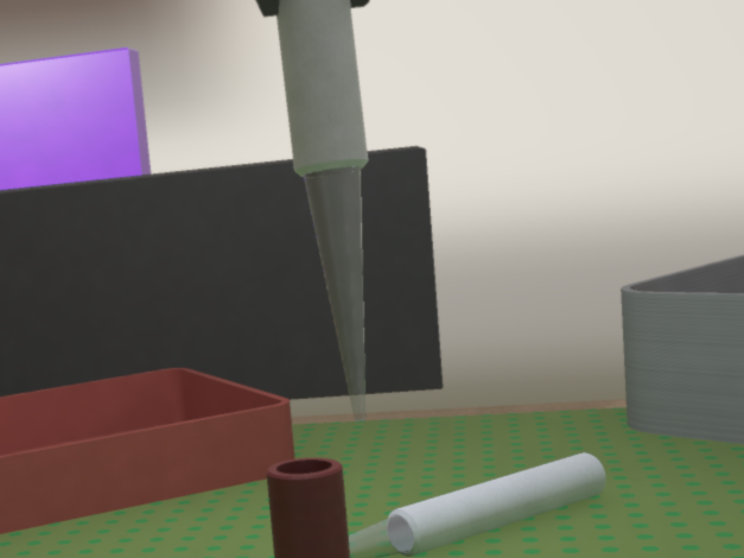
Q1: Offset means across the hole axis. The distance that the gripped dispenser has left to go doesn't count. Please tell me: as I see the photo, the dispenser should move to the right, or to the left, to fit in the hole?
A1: To the left

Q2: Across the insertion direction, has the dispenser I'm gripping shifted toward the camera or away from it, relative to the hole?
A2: It has shifted toward the camera.

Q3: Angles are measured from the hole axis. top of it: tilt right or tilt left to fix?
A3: right

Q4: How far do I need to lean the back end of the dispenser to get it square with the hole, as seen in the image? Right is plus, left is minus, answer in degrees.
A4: 2°

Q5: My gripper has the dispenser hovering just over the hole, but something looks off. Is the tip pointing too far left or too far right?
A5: Too far right.

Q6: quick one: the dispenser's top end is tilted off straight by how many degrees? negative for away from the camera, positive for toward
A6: -8°

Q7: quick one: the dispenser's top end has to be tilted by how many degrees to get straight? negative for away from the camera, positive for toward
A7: +8°

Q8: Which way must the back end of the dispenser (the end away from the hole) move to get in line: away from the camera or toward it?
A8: Toward it
